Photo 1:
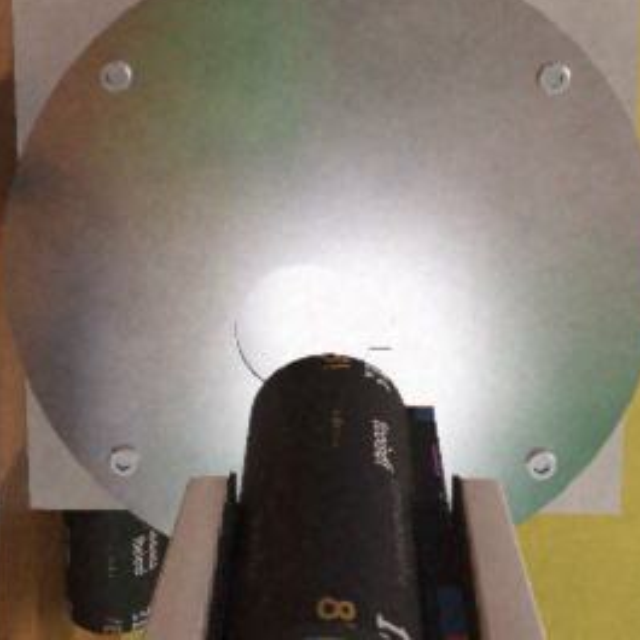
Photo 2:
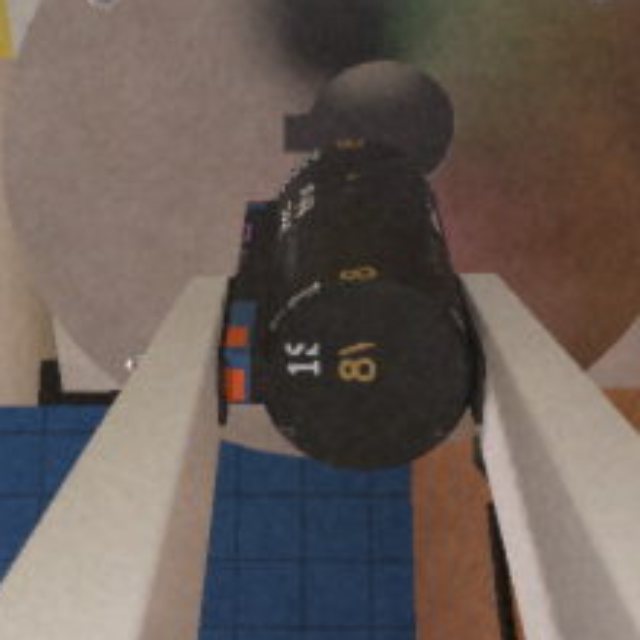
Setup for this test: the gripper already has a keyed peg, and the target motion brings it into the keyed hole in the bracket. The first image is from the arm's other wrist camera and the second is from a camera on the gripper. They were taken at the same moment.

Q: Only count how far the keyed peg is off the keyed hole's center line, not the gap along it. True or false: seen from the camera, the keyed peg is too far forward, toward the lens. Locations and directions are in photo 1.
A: False

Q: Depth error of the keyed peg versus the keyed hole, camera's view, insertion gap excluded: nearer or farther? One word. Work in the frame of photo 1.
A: farther

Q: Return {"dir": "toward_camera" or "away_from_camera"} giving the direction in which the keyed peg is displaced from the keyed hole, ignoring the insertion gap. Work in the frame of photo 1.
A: {"dir": "away_from_camera"}

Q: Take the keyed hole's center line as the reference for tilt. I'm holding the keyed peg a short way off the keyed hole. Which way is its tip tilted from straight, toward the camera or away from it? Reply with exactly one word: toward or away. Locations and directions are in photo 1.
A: toward

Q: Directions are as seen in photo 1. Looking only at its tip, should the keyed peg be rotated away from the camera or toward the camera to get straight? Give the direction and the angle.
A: Away from the camera, 9°

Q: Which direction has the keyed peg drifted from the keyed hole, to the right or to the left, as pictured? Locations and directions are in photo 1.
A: It has drifted to the right.

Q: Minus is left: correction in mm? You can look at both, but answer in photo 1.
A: -6 mm

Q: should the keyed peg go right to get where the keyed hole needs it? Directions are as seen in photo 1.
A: no
